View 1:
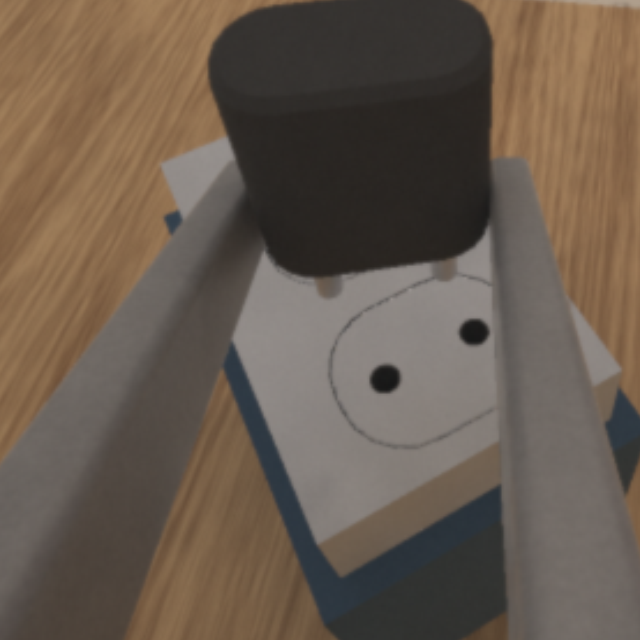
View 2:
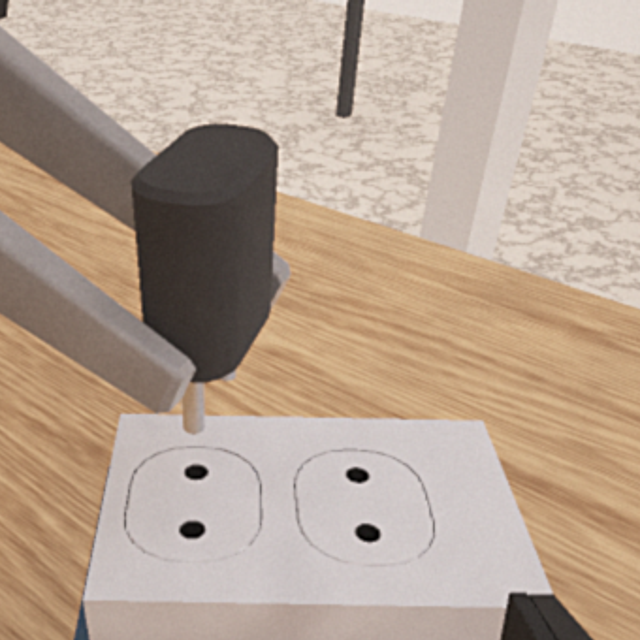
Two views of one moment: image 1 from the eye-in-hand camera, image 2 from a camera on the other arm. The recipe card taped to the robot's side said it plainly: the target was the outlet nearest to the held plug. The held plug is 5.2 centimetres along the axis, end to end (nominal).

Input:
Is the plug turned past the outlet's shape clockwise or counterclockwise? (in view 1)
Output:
clockwise

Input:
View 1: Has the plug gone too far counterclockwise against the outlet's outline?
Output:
No

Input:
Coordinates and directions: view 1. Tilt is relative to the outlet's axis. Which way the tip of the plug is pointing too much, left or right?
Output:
It points too much to the left.

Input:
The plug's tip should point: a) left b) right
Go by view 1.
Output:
b

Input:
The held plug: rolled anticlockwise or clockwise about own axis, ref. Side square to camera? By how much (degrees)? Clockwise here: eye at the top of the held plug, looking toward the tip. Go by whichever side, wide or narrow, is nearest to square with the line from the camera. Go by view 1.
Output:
2° clockwise

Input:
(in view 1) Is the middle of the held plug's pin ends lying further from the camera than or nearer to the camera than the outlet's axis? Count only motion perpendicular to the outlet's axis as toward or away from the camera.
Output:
further

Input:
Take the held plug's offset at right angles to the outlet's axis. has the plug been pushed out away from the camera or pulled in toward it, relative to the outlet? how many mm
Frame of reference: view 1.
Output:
pushed out away from the camera, 2.4 mm

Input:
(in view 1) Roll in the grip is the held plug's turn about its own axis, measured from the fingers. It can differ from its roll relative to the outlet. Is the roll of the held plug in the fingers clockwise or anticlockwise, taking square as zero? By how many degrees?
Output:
9° anticlockwise

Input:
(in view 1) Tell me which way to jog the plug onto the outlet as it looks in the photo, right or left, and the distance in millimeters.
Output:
Right, 4.8 millimeters

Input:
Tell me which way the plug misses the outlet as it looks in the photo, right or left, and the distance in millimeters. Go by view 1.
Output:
Left, 4.8 millimeters
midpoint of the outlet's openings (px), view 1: [430, 355]
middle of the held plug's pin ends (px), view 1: [387, 280]
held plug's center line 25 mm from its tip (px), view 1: [373, 185]
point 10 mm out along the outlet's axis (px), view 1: [426, 329]
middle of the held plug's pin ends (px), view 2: [210, 401]
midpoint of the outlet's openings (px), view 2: [194, 499]
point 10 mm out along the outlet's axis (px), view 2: [193, 466]
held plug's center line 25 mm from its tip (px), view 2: [209, 297]
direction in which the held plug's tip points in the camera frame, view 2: [-0.01, 0.74, 0.67]
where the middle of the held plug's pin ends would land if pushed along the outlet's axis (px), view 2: [210, 488]
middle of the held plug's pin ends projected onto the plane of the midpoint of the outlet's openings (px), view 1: [403, 349]

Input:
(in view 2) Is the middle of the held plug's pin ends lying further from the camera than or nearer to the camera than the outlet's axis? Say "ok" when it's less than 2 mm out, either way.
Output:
further

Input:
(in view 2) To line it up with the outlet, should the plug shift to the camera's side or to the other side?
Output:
the camera's side
